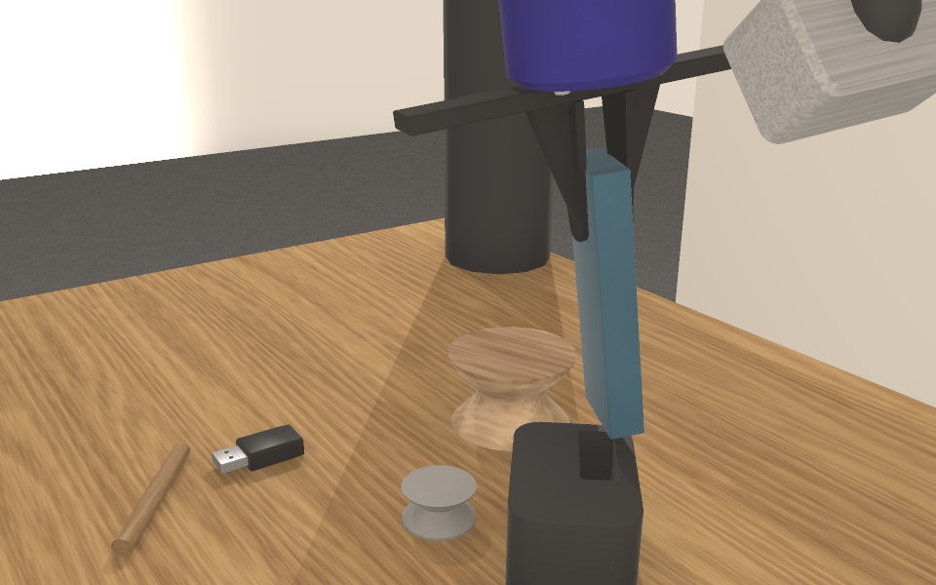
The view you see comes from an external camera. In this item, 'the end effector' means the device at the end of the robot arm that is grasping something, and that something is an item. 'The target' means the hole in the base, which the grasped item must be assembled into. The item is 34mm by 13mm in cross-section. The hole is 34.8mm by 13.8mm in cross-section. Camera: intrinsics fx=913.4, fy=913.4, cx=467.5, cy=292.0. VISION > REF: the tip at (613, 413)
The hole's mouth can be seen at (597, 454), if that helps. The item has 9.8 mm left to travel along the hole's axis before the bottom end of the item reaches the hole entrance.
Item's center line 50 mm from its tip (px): (605, 293)
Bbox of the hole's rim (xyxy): [578, 430, 619, 481]
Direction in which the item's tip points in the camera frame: [0.12, 0.92, 0.38]
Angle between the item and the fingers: 0°
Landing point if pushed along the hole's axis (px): (612, 436)
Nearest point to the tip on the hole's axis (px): (599, 431)
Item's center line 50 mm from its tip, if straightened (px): (622, 291)
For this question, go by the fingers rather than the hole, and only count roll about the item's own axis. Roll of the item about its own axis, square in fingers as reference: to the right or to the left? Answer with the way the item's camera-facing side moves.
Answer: Left
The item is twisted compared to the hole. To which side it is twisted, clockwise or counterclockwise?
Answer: Counterclockwise
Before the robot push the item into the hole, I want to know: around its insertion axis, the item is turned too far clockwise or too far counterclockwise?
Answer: Too far counterclockwise
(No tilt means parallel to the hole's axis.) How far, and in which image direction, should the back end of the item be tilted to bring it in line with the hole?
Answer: 7° to the right
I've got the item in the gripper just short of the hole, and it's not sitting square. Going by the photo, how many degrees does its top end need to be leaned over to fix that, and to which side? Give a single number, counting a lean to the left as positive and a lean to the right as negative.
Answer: -7°
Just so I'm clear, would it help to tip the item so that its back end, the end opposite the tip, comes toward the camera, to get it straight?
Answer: No
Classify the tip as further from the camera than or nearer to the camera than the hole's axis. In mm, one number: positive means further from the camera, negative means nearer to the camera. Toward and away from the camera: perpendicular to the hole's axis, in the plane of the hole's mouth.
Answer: 14.7
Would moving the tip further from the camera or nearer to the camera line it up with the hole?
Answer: Nearer
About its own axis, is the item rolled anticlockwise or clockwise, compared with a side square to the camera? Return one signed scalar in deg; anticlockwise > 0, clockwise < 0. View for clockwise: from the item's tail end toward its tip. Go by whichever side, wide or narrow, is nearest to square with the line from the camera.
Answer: 16
